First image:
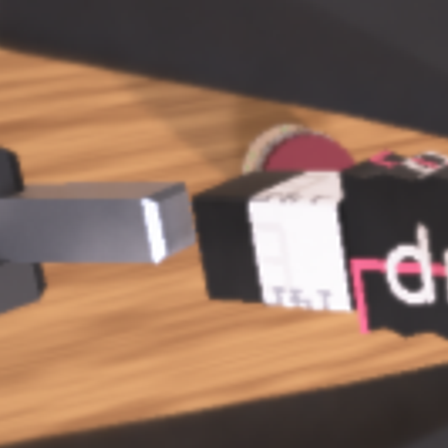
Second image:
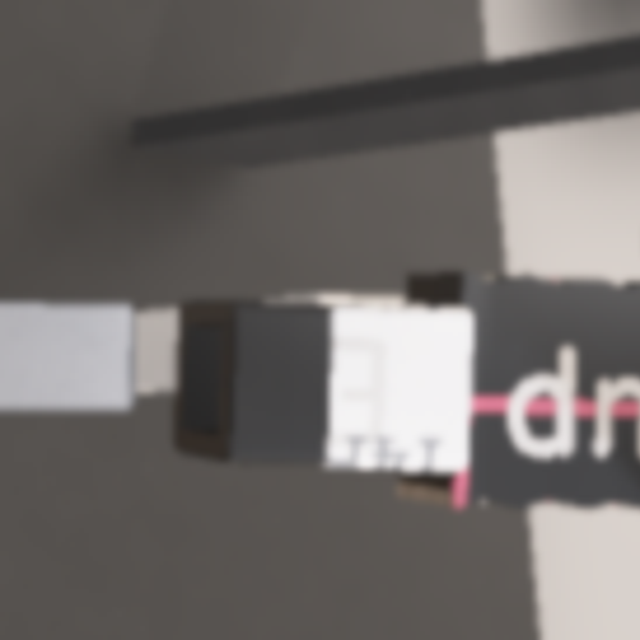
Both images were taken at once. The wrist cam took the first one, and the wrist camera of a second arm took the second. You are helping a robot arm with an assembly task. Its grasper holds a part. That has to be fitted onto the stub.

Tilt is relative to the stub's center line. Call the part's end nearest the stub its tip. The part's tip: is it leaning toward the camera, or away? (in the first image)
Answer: away

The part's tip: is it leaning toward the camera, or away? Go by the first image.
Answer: away

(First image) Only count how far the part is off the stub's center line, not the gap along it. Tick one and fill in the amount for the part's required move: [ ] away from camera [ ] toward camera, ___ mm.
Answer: Toward camera, 1 mm

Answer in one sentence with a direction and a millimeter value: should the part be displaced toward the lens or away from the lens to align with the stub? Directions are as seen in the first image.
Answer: It should be displaced 1 mm toward the lens.

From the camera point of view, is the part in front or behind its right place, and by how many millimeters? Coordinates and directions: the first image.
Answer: Behind, 1 mm

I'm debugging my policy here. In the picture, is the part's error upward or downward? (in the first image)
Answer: Downward

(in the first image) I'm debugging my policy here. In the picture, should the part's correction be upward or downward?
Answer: Upward

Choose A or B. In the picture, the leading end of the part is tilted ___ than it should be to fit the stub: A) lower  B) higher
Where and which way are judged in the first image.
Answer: B

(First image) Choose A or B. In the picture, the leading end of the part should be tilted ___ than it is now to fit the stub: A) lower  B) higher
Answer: A

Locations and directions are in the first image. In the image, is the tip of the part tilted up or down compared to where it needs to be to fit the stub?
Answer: up
